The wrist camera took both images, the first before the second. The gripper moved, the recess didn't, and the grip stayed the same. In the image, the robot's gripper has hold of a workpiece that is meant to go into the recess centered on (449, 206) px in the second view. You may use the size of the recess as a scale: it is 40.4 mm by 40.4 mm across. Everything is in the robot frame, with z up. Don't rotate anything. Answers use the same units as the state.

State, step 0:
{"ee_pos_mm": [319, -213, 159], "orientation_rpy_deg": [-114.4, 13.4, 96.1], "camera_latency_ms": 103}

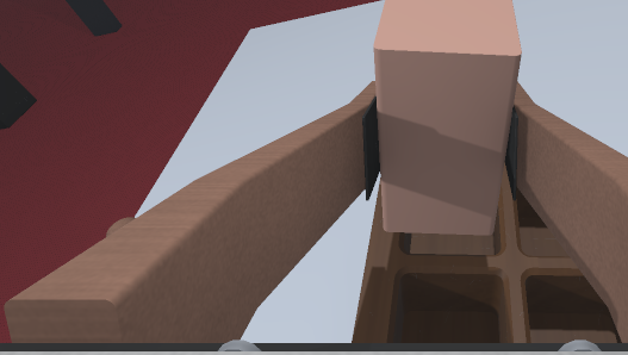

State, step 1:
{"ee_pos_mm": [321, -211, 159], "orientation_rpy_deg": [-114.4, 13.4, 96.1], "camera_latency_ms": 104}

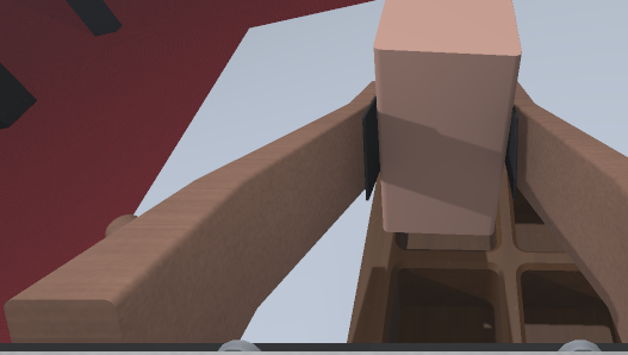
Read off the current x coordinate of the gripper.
321 mm

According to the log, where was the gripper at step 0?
[319, -213, 159]

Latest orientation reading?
[-114.4, 13.4, 96.1]
